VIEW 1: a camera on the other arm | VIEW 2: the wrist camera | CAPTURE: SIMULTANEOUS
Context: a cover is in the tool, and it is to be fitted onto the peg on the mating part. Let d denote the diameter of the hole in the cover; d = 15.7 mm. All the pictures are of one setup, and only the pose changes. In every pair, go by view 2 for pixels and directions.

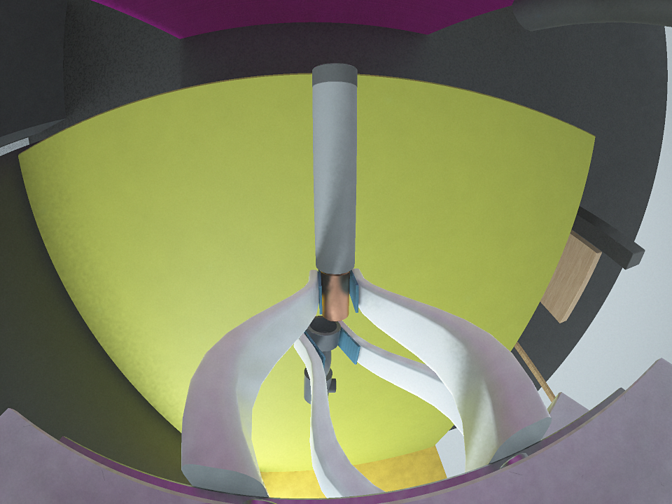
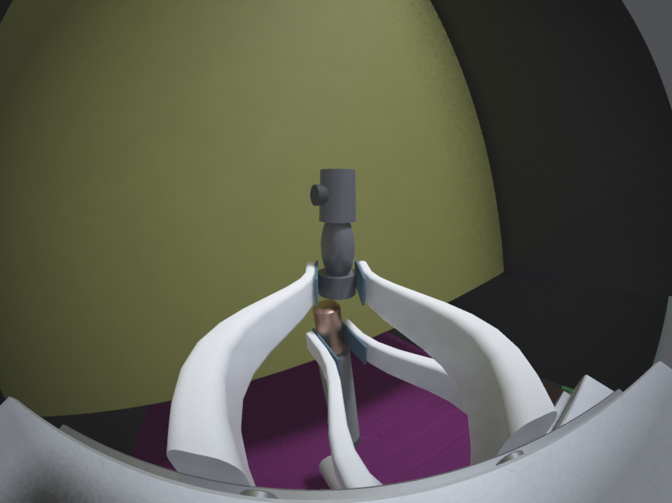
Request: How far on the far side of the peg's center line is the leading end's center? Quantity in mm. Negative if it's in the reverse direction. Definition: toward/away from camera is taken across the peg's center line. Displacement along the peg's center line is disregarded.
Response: 1.8

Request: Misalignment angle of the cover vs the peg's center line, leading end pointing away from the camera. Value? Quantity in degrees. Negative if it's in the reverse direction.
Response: 0
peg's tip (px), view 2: (325, 304)
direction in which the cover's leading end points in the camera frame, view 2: [0.00, 0.97, 0.25]
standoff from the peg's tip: 5.1 mm

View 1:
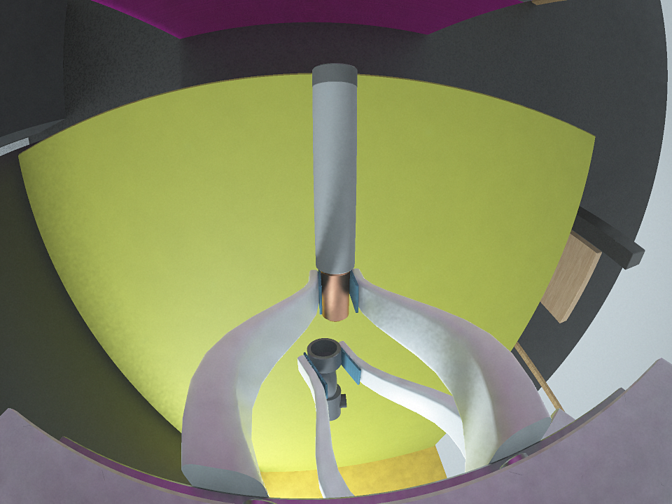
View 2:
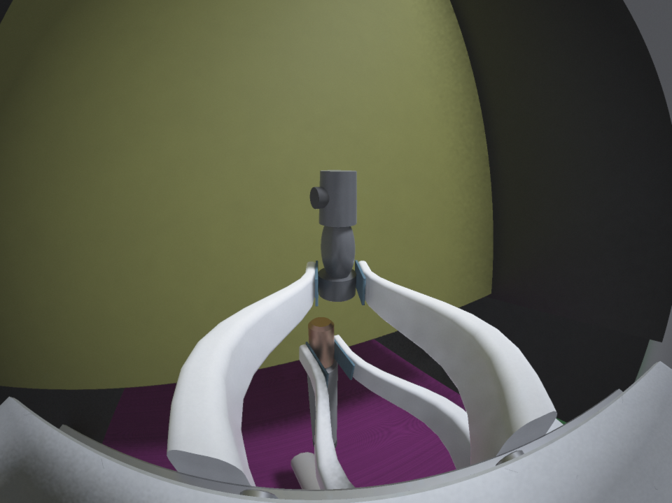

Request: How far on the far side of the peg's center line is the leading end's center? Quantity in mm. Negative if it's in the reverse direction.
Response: -1.6

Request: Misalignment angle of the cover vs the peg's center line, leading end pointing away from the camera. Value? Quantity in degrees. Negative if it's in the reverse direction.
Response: 3
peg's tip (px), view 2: (321, 321)
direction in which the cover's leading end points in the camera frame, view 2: [-0.01, 0.94, 0.33]
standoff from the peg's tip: 19.3 mm

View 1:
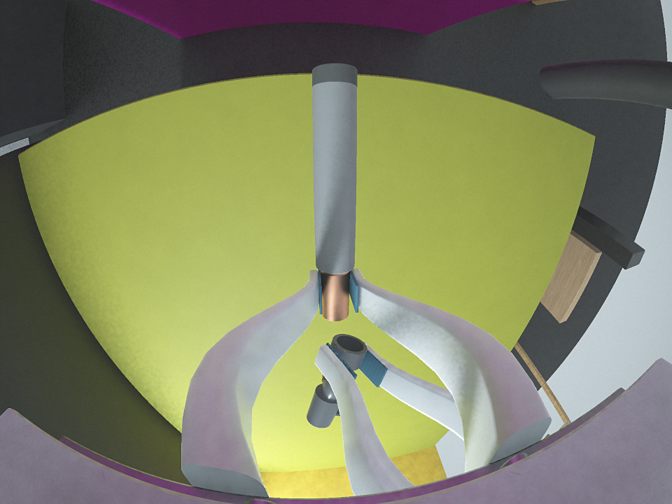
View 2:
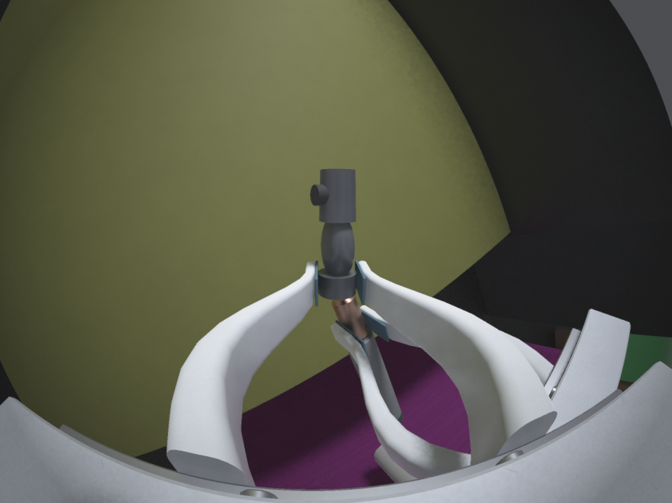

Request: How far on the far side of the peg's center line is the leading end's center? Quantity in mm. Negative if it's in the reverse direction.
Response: -14.9
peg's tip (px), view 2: (342, 296)
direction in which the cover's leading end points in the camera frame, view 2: [0.00, 0.97, 0.25]
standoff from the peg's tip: 9.9 mm

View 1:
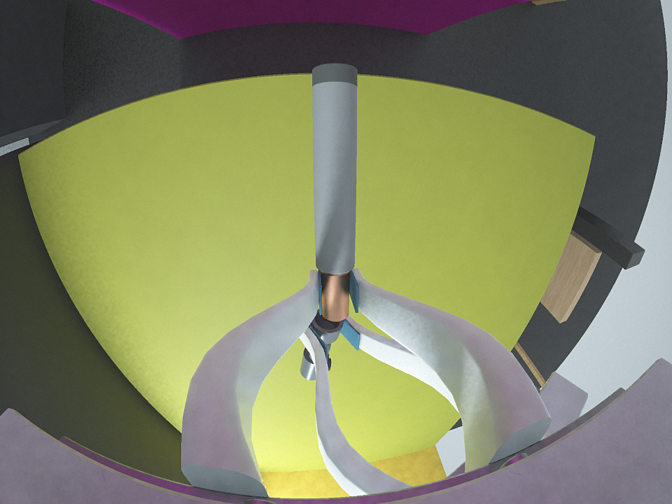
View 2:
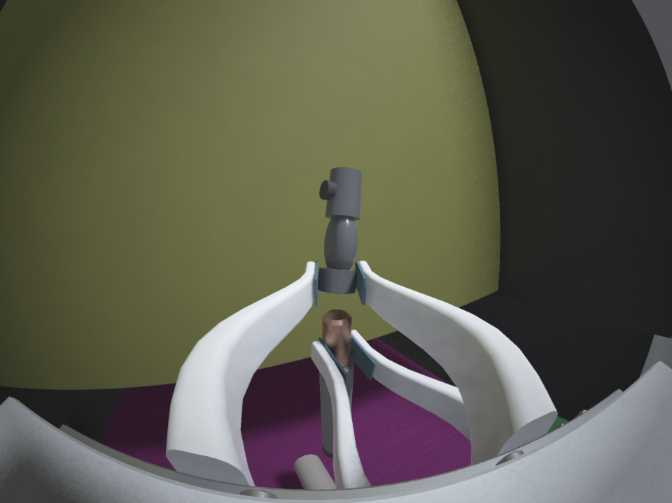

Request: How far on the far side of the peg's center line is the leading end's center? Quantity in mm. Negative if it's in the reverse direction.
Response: 9.7

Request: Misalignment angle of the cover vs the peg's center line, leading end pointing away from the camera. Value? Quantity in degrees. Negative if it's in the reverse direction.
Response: -17
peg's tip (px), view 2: (336, 314)
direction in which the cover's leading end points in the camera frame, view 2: [-0.08, 1.00, -0.02]
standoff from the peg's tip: 8.9 mm

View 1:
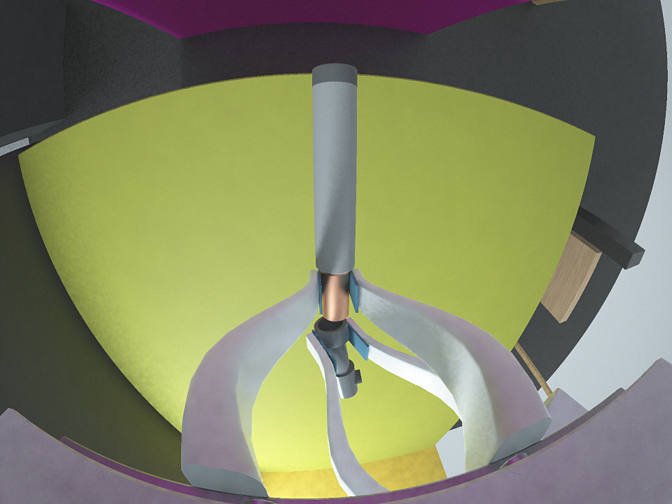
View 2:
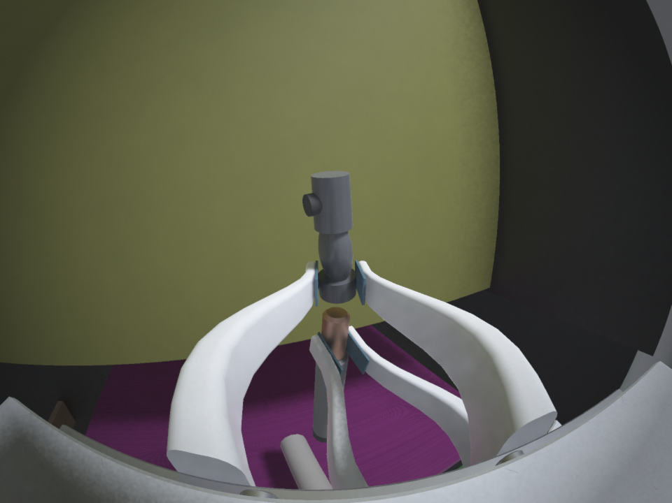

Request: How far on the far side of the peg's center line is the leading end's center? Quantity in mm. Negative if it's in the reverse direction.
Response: 5.9

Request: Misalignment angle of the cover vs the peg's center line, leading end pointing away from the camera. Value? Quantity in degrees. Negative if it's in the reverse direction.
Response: 7
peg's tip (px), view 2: (336, 312)
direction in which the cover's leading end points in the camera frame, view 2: [0.06, 0.89, 0.45]
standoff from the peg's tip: 9.1 mm

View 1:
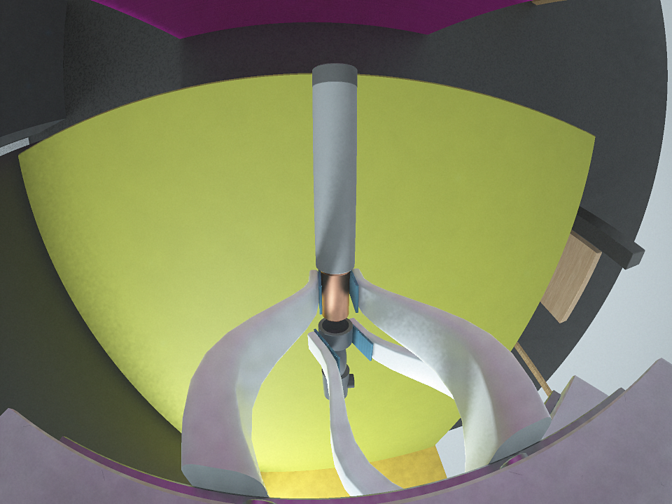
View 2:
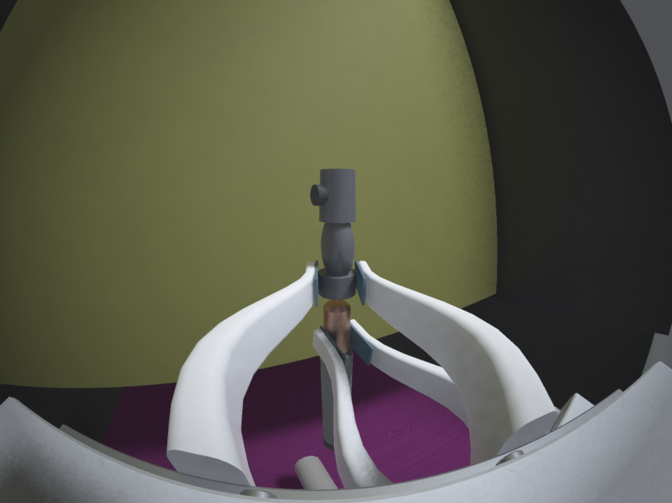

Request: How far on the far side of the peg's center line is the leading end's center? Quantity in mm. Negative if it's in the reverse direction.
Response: 0.0

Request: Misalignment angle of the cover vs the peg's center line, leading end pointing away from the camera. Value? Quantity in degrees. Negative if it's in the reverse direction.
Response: 0
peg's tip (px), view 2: (337, 303)
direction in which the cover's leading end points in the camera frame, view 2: [0.00, 0.97, 0.25]
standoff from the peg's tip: 6.5 mm
